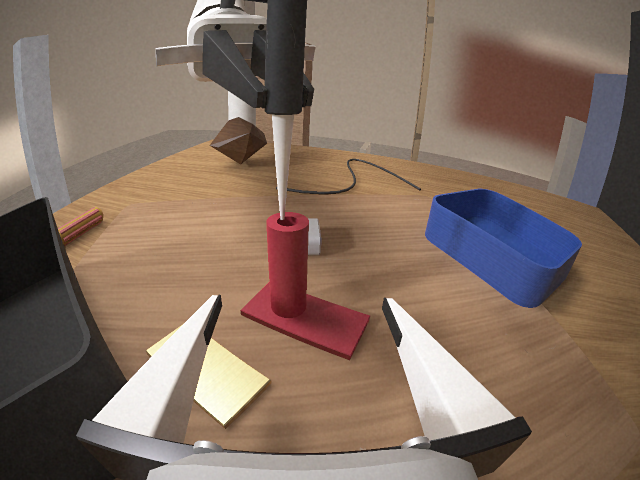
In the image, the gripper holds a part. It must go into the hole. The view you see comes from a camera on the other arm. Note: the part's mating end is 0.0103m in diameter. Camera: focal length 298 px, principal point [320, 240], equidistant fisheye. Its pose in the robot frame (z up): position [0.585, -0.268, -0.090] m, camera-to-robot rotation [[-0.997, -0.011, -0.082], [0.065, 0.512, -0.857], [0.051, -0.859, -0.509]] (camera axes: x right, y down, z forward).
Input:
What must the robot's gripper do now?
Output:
Move the part 2.7 mm right and 2.3 mm to the near side. Then guide it straight in.
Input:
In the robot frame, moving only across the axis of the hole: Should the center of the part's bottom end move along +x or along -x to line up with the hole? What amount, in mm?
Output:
2.8 mm -x
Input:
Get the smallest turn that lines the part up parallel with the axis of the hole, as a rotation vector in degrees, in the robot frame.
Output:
[0, 0, 0]
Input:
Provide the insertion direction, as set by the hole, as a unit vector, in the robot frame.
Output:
[0.00, 0.00, -1.00]
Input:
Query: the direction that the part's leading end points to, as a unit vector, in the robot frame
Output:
[0.00, 0.00, -1.00]
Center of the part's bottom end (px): [282, 218]
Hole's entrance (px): [287, 221]
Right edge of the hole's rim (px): [298, 221]
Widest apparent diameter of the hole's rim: 22 px
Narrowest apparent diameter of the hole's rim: 10 px
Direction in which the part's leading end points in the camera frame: [-0.05, 0.86, 0.51]
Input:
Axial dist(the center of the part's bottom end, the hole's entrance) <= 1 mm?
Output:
Yes
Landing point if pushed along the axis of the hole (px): [282, 219]
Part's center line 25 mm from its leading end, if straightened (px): [282, 172]
